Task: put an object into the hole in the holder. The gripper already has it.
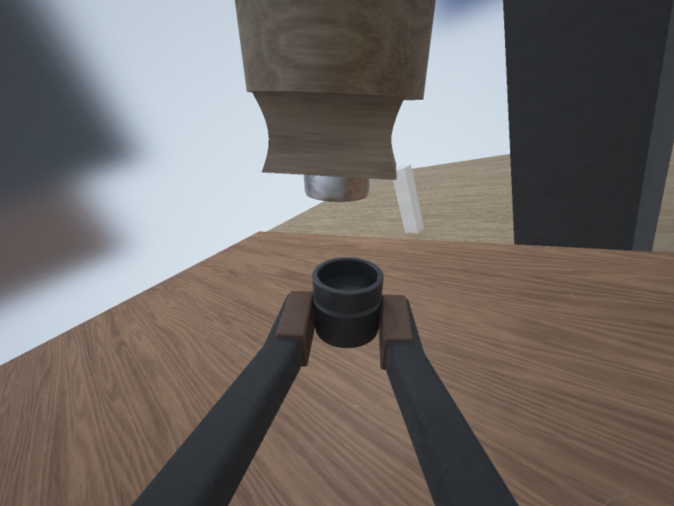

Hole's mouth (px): (348, 273)
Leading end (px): (336, 194)
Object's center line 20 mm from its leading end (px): (336, 104)
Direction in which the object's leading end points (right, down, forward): [-0.04, 0.84, 0.54]
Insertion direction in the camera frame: [-0.04, 0.80, 0.60]
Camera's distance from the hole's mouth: 10.1 cm
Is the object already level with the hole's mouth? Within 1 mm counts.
No
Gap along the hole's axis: 25.8 mm
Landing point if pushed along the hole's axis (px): (337, 277)
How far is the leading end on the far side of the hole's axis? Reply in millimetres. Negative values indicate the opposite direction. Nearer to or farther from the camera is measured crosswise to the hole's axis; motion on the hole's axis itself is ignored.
-2.8
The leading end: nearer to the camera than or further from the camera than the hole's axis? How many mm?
2.8 mm nearer
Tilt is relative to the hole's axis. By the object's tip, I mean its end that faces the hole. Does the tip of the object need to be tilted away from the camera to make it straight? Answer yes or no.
yes
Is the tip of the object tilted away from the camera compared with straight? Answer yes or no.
no
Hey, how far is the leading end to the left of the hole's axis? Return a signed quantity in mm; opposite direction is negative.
3.4
